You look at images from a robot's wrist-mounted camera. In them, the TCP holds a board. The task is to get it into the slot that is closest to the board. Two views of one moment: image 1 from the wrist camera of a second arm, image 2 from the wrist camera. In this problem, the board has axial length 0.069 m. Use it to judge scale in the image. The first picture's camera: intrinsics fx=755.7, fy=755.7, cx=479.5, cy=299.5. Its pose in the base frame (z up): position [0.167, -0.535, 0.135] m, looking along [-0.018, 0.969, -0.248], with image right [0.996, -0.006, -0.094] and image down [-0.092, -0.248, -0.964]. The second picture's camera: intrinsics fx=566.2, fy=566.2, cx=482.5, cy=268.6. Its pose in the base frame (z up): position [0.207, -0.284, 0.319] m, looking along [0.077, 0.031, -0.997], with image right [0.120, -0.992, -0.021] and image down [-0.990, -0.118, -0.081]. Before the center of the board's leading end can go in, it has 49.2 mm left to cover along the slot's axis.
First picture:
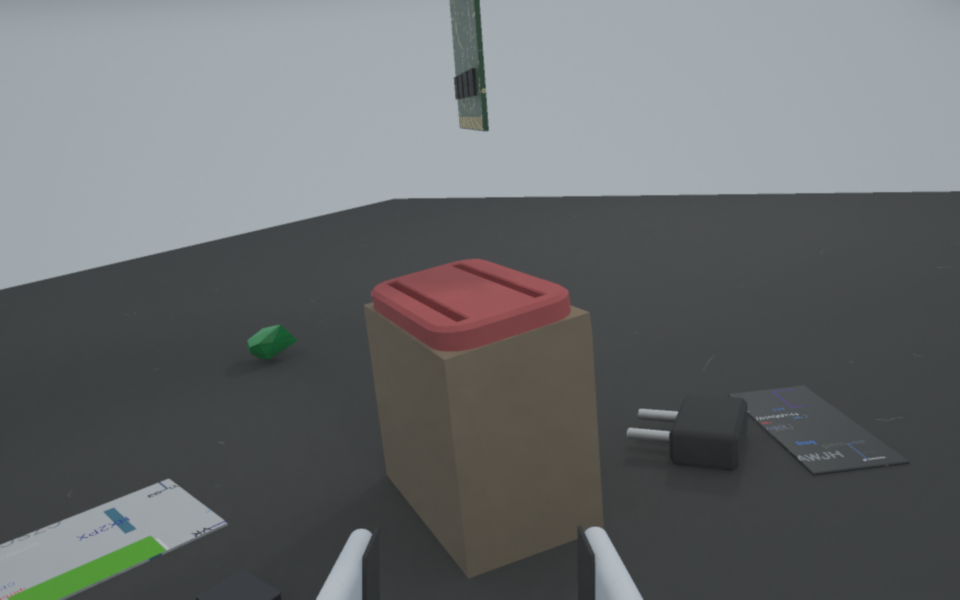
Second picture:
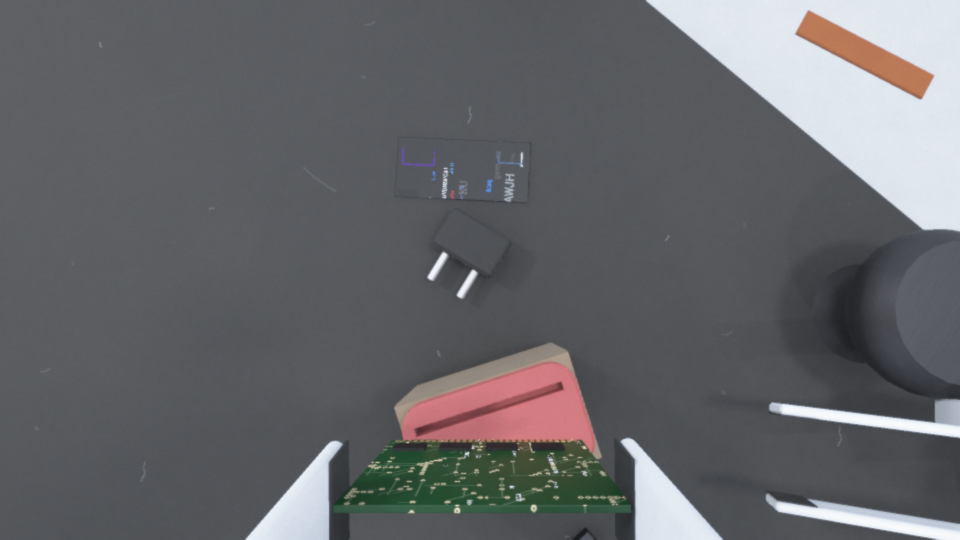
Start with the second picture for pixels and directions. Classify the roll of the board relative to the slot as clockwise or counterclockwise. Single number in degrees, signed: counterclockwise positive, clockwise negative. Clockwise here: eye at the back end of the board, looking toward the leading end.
-17

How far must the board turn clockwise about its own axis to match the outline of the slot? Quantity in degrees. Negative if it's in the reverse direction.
-17

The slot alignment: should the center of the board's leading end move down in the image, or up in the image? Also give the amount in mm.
Down, 1.6 mm

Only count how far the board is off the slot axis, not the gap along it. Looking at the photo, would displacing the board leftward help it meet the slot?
No

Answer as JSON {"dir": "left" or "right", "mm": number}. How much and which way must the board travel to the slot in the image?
{"dir": "right", "mm": 1.6}

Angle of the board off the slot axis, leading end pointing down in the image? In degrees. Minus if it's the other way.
6

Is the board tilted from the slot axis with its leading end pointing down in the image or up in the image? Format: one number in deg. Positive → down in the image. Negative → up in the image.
6

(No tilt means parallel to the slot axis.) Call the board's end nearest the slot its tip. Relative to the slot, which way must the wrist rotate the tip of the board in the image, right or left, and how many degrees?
Left, 2 degrees
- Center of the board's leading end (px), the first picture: (472, 129)
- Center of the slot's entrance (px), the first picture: (493, 278)
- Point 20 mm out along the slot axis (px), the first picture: (483, 220)
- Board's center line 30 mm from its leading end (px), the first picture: (464, 30)
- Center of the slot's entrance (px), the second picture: (489, 409)
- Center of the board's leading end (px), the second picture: (486, 441)
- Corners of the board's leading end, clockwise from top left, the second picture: (395, 439), (578, 439), (578, 444), (395, 444)
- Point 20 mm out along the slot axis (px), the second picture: (490, 422)
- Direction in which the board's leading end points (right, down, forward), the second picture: [0.02, 0.10, 0.99]
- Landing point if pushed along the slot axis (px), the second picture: (485, 405)
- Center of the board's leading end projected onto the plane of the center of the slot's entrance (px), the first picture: (497, 276)

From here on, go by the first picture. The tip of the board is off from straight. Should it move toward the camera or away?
away

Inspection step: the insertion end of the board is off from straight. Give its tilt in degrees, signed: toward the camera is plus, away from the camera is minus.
2°

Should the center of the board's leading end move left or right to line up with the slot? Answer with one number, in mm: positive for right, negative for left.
-1.4

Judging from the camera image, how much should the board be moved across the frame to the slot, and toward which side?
1.4 mm toward the left

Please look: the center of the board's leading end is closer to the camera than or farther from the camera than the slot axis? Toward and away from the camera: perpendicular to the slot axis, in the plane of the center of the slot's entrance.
Farther

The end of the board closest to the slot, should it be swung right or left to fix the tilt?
It should be swung right.

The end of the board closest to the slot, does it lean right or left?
It leans left.
